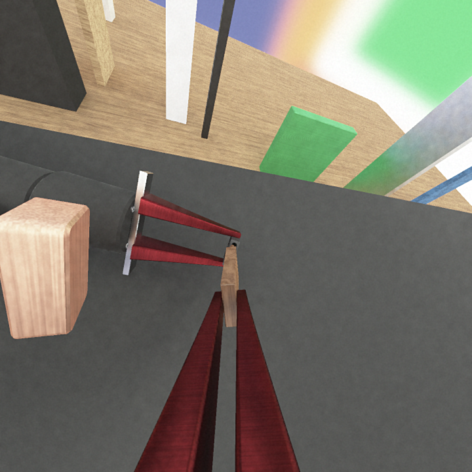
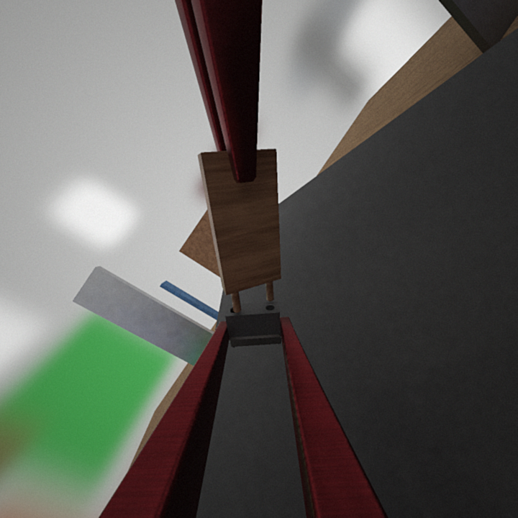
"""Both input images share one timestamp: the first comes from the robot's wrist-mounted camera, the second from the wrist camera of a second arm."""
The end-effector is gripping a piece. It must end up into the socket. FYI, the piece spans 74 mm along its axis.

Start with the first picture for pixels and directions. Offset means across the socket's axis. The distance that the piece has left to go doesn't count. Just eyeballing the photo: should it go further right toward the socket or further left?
It should go further left.
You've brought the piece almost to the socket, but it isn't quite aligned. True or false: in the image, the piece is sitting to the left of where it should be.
False
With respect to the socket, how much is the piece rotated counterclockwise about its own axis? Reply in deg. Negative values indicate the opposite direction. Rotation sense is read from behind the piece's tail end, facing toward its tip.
23
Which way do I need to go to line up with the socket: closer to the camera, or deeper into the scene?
Closer to the camera.
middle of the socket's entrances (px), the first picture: [231, 253]
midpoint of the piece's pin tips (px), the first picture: [233, 255]
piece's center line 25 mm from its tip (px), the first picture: [232, 267]
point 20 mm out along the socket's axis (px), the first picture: [230, 262]
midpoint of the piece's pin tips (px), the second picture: [254, 305]
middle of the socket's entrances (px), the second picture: [252, 308]
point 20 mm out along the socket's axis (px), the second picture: [248, 276]
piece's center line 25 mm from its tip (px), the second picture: [250, 264]
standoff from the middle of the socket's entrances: 0 mm
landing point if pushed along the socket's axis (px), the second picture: [254, 305]
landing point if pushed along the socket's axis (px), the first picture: [233, 255]
